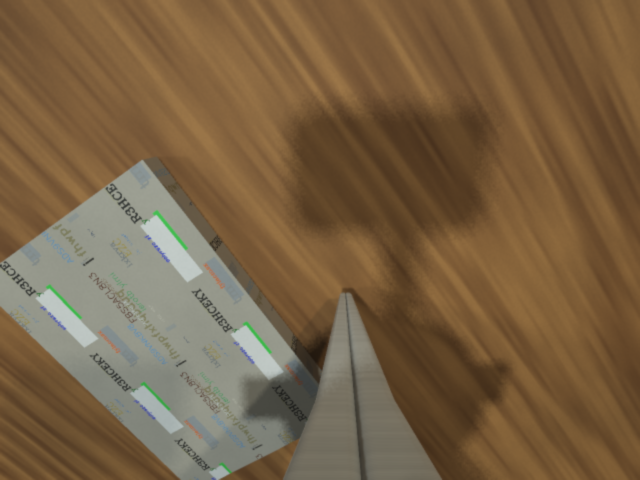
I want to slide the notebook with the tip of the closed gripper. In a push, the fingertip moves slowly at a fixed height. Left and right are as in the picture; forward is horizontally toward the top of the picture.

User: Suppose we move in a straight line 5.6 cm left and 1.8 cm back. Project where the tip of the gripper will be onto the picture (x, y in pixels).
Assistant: (212, 335)

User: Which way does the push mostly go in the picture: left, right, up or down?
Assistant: left

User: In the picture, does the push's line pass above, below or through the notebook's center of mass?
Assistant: Through it

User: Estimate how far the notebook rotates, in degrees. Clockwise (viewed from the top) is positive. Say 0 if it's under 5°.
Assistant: 0

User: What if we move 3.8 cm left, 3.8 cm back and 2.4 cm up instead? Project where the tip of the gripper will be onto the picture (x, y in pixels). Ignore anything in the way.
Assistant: (247, 417)
